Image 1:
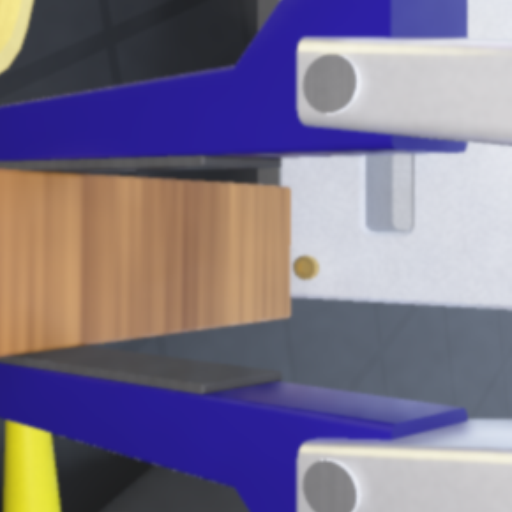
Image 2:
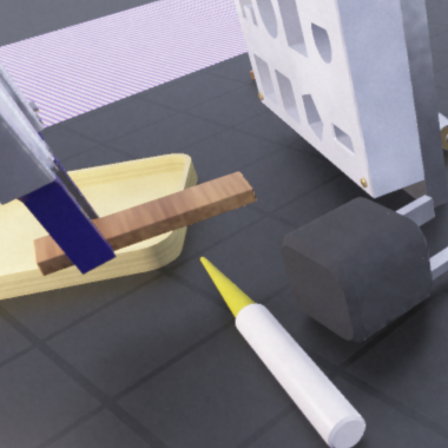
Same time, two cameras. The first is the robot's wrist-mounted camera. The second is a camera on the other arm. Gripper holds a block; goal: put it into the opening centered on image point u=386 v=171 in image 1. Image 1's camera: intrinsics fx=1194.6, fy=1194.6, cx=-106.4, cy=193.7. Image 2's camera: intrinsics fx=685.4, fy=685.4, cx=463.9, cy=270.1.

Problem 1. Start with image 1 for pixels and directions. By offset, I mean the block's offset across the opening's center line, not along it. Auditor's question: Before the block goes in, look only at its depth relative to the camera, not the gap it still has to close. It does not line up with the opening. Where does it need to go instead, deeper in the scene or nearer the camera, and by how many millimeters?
Nearer the camera, 1.1 mm
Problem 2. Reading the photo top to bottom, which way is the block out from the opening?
Toward the bottom
